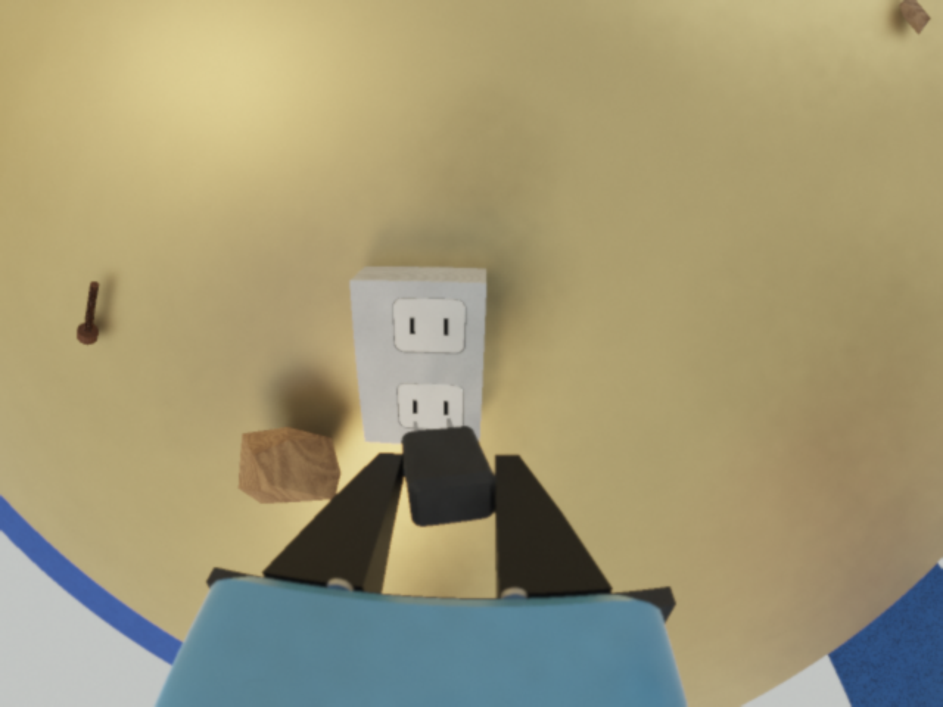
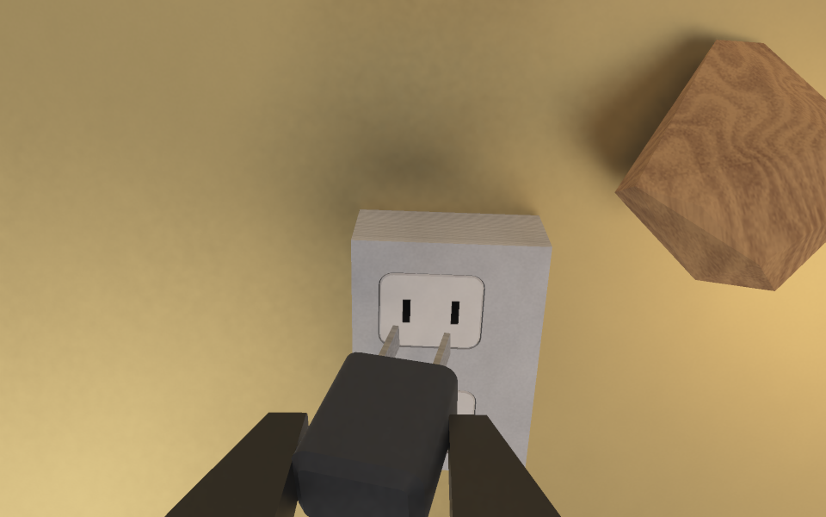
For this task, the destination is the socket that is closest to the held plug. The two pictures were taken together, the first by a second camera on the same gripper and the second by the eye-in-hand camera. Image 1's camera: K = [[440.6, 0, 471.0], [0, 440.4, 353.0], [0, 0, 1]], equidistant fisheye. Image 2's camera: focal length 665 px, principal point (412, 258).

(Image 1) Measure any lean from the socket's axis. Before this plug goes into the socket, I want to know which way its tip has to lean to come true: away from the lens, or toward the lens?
Toward the lens
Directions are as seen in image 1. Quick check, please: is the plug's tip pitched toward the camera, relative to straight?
No
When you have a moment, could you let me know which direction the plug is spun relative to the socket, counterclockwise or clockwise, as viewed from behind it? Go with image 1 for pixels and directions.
Counterclockwise
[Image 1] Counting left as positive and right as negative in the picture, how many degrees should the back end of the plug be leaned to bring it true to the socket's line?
12°
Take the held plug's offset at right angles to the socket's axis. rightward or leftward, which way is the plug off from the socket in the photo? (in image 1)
rightward
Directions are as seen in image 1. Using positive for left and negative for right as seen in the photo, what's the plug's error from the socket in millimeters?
-2.1 mm
